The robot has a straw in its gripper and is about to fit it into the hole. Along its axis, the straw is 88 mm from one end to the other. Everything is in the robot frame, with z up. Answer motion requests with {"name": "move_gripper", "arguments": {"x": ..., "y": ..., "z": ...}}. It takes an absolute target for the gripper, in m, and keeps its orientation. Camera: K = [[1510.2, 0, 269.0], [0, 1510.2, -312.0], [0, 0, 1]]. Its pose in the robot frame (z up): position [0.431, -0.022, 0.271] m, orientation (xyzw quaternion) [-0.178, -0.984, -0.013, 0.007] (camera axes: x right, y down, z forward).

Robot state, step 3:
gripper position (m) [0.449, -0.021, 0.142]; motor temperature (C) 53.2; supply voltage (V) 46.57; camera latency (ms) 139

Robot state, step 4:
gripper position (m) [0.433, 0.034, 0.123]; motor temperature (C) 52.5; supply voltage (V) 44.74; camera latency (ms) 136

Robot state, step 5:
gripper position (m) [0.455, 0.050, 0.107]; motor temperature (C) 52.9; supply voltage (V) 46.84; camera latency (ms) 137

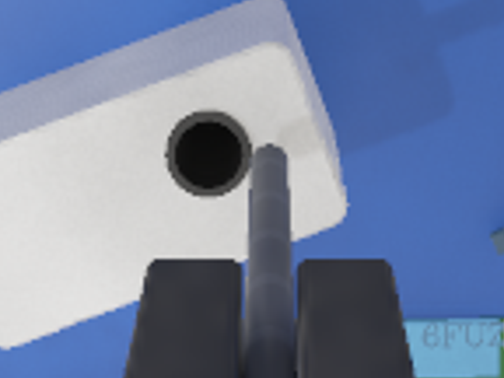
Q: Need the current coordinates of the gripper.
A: [0.455, 0.050, 0.107]
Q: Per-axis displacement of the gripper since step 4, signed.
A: [0.022, 0.016, -0.016]
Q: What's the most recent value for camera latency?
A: 137 ms
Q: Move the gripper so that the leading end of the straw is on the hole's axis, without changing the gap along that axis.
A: {"name": "move_gripper", "arguments": {"x": 0.464, "y": 0.047, "z": 0.107}}
